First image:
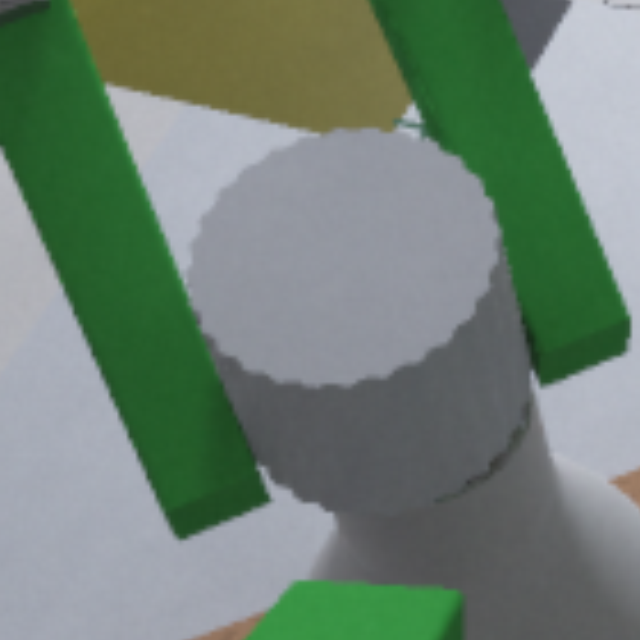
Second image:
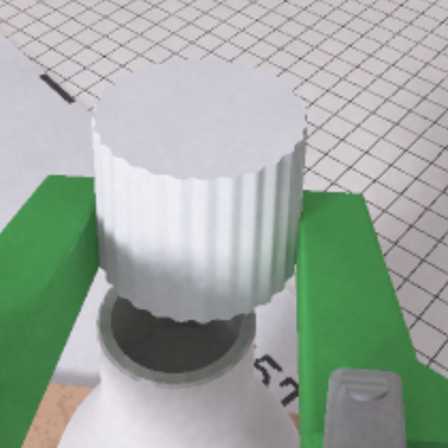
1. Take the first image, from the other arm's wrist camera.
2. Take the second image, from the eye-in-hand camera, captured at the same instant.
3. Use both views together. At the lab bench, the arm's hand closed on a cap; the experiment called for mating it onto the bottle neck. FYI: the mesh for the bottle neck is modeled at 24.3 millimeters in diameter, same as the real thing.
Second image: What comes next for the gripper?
Tilt the cap's upper end 5 deg toward the viewer, pivoting on its bottom. Move the cap 3.5 mm to the left and 3.9 mm toward the viewer. Then slide it straight on.
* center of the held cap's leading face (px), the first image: [386, 387]
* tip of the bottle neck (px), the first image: [419, 408]
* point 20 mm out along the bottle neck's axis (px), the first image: [381, 289]
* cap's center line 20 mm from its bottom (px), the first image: [350, 276]
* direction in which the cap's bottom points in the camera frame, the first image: [0.05, 0.61, 0.79]
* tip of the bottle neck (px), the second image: [176, 316]
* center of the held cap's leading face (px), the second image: [198, 247]
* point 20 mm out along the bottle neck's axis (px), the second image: [174, 222]
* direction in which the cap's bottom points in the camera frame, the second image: [-0.02, 0.89, 0.46]
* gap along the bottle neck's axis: 10.7 mm
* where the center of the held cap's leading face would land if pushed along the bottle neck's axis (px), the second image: [198, 295]
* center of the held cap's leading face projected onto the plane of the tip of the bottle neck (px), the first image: [406, 448]
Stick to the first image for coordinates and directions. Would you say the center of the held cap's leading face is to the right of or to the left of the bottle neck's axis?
left
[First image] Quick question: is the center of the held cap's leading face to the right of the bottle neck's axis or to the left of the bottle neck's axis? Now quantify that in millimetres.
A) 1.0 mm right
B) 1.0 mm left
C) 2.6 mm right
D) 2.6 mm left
D
